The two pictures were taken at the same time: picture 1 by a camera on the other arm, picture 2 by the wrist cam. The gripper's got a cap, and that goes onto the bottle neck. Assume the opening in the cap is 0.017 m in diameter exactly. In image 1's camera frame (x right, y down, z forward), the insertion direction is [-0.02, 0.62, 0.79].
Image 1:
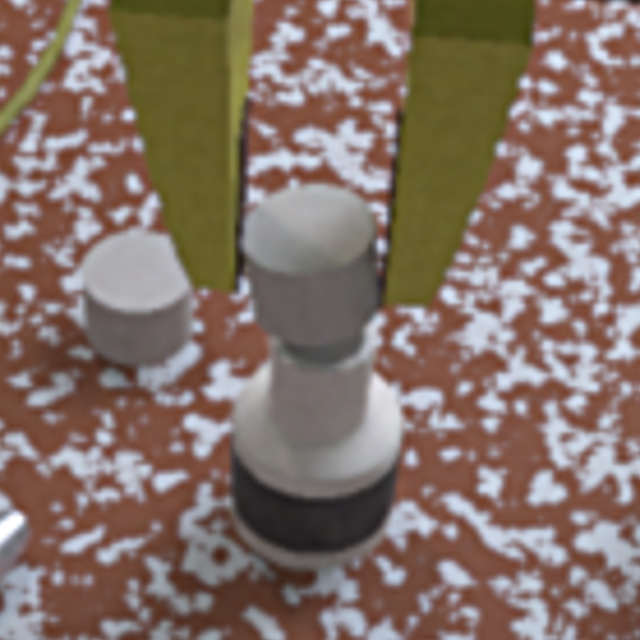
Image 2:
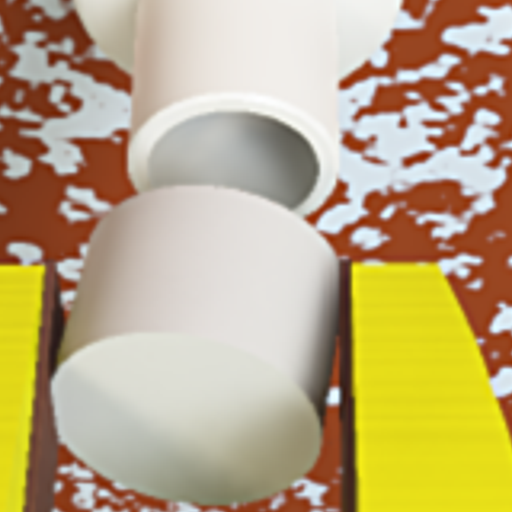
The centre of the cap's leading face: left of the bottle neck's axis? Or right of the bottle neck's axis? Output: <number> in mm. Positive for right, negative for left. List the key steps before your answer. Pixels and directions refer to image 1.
Leading end at [316, 301], bottle neck at [323, 333]
Gap along the axis ≈ 8.7 mm
Pushed straight on, it lands at [314, 341]
Its miss has a component of 8.4 px left
Scale that way ≈ 6.59 px/mm
Offset = 8.4 / 6.59 = 1.3 mm
So: -1.3
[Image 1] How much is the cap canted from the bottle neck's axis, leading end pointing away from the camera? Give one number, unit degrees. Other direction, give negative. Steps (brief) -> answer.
If it were straight, the cap would be seen about 44° from end-on
It's seen about 48° from end-on
Its back end leans 48 - 44 = 4° away from the camera, so its leading end points towards the camera
So: -4
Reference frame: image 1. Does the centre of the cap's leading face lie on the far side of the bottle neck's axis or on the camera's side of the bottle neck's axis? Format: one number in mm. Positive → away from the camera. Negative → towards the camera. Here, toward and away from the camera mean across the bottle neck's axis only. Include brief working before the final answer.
Image 1: leading end at [316, 301], bottle neck at [323, 333]
Image 2: leading end at [215, 274], bottle neck at [233, 169]
Let g be the gap along the axis, d the offset away from image 1's camera, and s the offset to the right in image 1
s ≈ -1.3 mm
In image 1 it looks 4.6 mm out along the axis: 0.69 g + 0.73 d = 4.6
In image 2 it looks 7.8 mm out along the axis: 0.75 g - 0.66 d - 0.05 s = 7.8
Solving: g = 8.7 mm, d = -1.9 mm
So: -1.9
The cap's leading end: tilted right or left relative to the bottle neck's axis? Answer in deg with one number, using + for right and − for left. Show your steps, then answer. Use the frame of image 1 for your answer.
Leading end at [316, 301]
10 mm back along its center line: [310, 250]
If it were straight, that would be at [319, 253]
The difference has a component of 9.2 px left
At about 6.92 px/mm, that's 9.2 / 6.92 = 1.3 mm
Its back end leans asin(1.3 / 10) = 7° that way, so its leading end points right
So: 7
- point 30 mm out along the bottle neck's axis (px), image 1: [333, 186]
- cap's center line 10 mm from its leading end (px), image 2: [193, 377]
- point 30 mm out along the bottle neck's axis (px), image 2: [226, 501]
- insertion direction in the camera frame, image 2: [0.01, -0.80, 0.60]
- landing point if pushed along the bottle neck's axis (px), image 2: [218, 186]
